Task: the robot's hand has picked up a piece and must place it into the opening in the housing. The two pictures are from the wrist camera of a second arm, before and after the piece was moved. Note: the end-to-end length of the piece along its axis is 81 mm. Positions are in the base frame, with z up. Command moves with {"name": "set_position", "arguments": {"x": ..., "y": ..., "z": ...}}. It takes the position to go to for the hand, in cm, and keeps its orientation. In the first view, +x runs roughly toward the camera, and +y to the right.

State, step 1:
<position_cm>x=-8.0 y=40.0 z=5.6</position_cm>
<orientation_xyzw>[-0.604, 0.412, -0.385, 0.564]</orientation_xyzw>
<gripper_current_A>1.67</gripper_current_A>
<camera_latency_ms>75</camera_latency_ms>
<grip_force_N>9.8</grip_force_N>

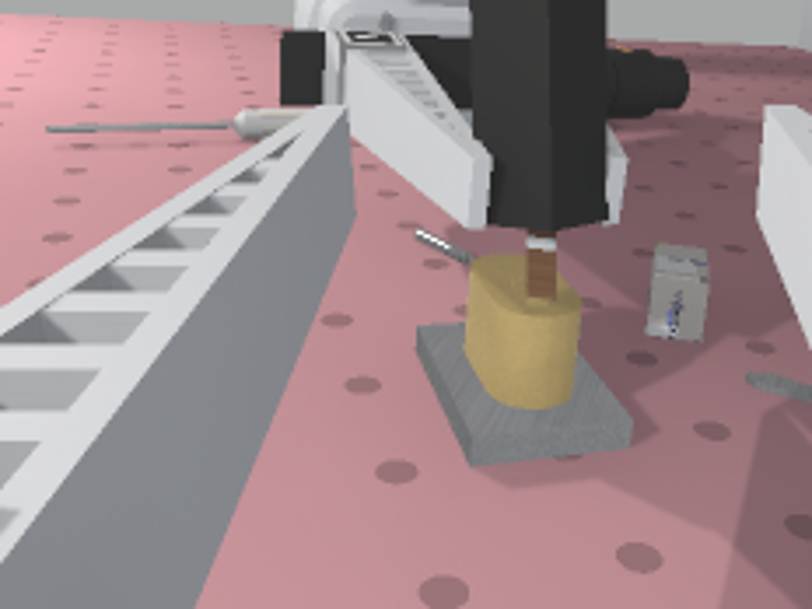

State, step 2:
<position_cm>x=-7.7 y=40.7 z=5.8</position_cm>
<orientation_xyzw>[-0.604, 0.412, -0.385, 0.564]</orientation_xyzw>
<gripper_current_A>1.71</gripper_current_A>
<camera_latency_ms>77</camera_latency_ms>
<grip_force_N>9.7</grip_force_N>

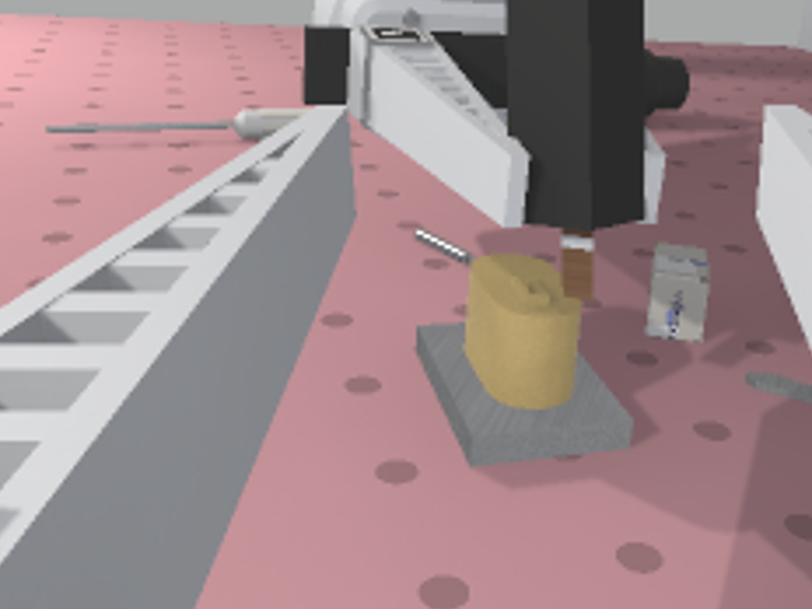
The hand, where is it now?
x=-7.7 y=40.7 z=5.8
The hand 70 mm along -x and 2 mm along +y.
{"name": "set_position", "arguments": {"x": -14.7, "y": 40.9, "z": 5.8}}
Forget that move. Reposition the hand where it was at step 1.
{"name": "set_position", "arguments": {"x": -8.0, "y": 40.0, "z": 5.6}}
